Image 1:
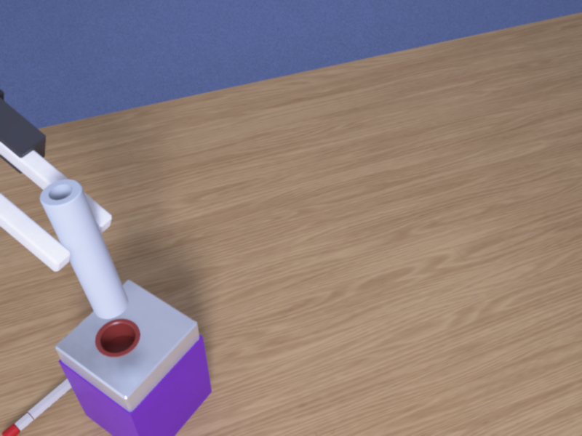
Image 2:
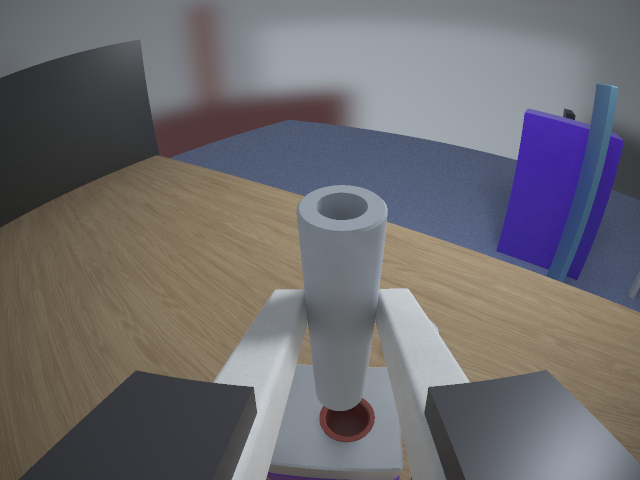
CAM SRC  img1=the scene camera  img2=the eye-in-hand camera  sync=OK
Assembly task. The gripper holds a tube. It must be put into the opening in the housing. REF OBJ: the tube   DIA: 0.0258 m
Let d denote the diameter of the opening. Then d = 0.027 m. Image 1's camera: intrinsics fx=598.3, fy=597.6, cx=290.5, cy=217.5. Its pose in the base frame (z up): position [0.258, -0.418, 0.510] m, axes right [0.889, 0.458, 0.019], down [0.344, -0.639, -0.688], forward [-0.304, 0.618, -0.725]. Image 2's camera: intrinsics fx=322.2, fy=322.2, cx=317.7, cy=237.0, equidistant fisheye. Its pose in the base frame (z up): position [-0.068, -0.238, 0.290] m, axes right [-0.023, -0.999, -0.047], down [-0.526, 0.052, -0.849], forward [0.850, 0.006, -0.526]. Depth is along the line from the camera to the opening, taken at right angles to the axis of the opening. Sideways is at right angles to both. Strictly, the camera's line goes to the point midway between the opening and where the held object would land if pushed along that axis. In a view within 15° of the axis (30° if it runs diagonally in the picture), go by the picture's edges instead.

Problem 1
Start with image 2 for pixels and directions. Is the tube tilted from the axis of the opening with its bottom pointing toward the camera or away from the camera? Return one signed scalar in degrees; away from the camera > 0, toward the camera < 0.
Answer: 6
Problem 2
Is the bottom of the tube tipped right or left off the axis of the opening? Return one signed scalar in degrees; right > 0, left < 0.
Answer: -1
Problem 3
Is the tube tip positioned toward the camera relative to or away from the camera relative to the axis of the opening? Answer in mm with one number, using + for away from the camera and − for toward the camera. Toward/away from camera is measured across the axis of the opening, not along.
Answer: -1.4
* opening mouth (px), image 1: (117, 337)
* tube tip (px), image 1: (111, 304)
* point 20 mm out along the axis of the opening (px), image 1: (112, 322)
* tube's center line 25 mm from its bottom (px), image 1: (101, 283)
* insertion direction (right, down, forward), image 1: [-0.02, 0.69, 0.73]
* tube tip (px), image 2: (339, 389)
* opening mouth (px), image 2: (347, 417)
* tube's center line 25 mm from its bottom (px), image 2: (340, 367)
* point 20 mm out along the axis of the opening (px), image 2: (347, 402)
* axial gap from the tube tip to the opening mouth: 37.1 mm
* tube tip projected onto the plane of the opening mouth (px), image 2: (339, 418)
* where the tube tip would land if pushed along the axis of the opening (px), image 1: (120, 332)
